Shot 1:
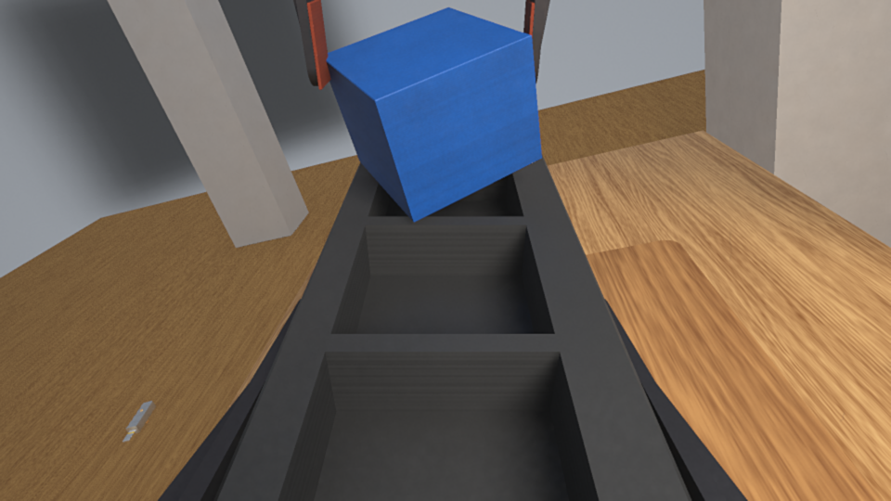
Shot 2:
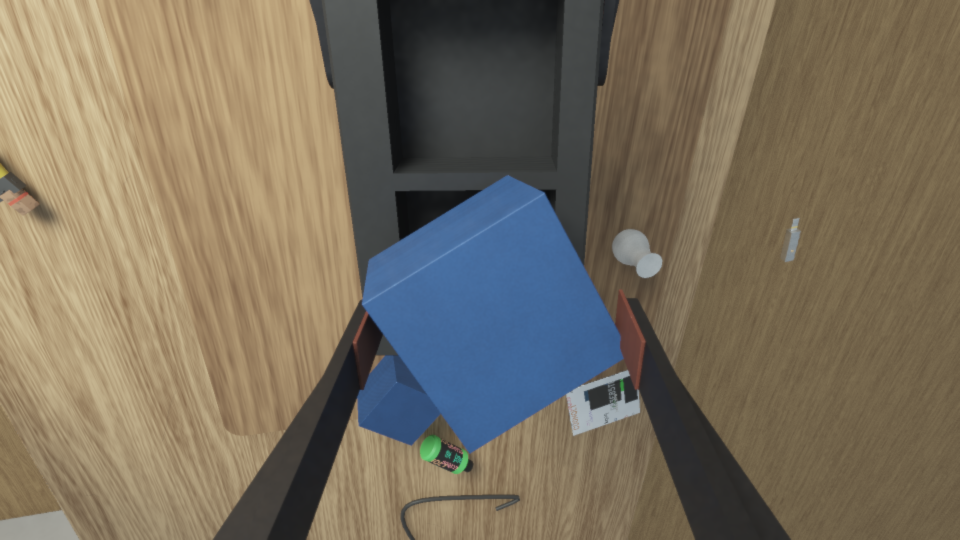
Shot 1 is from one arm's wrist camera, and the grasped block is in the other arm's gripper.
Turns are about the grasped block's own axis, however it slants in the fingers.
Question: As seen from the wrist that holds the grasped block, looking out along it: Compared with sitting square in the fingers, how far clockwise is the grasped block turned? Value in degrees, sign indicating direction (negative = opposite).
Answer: -29
